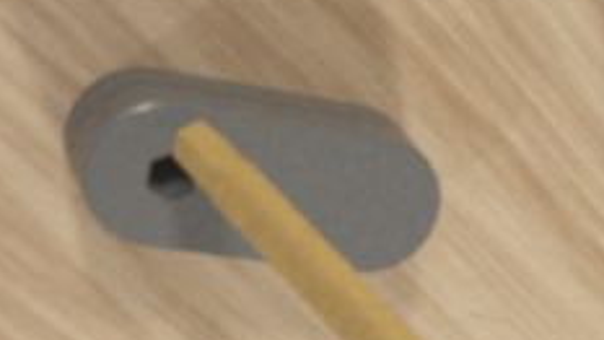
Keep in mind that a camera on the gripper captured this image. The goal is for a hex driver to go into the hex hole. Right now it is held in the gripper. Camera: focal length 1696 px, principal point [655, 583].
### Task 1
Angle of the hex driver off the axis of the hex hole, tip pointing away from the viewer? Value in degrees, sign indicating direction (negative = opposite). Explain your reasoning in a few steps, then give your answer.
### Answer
If it were straight, the hex driver would be seen about 27° from end-on
It's seen about 36° from end-on
Its rear end leans 36 - 27 = 9° away from the viewer, so its tip points toward the viewer
So: -9

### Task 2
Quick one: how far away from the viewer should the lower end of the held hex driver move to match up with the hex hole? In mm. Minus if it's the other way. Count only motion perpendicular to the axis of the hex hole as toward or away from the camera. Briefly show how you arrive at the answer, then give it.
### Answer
Tip at [195, 143], hex hole at [171, 176]
Gap along the axis ≈ 5.2 mm
Pushed straight in, it lands at [183, 124]
Its miss has a component of 40.8 px toward the viewer
Scale that way ≈ 8.04 px/mm
Offset = 40.8 / 8.04 = 5.1 mm
So: 5.1

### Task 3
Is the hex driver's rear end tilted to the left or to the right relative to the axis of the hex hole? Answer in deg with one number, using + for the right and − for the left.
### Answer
8
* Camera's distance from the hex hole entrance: 21.5 cm
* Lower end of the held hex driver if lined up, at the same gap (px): [182, 196]
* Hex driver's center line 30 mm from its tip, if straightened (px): [269, 265]
